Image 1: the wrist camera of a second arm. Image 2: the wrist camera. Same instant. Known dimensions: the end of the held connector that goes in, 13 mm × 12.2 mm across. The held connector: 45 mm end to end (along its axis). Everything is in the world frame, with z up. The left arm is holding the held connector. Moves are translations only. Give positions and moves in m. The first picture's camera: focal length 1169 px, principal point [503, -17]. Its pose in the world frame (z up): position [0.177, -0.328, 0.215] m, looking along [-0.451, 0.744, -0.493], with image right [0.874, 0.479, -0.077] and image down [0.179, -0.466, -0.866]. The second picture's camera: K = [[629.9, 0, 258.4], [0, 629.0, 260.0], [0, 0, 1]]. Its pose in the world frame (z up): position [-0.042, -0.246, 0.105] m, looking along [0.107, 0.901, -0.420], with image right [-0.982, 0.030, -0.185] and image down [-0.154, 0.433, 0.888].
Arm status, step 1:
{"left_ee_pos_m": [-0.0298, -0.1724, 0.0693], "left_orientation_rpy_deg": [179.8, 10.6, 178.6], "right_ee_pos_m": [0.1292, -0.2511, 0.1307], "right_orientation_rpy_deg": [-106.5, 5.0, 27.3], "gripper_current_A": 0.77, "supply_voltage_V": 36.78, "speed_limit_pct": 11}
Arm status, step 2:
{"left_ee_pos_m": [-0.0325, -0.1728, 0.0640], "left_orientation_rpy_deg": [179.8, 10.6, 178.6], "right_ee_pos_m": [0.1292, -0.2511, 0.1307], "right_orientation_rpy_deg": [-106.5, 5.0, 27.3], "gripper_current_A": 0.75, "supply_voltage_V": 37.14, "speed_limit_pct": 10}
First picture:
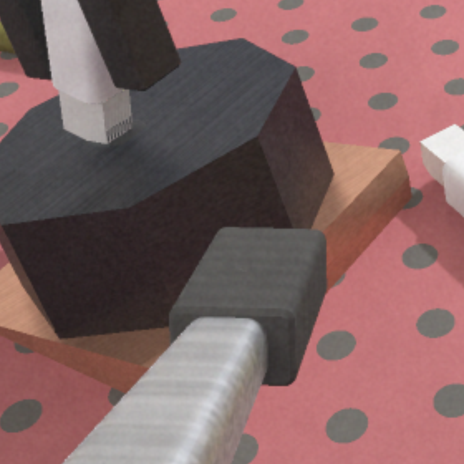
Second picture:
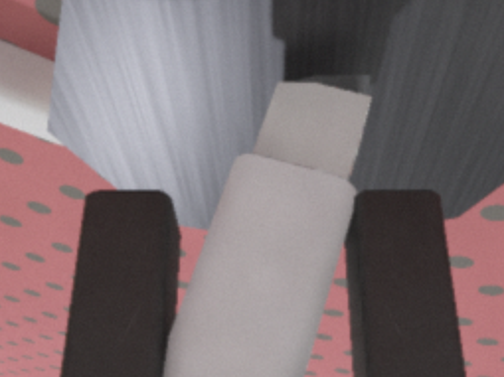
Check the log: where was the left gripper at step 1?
[-0.0298, -0.1724, 0.0693]

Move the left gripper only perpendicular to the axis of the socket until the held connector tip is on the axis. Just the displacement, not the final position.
[-0.0004, 0.0040, -0.0001]
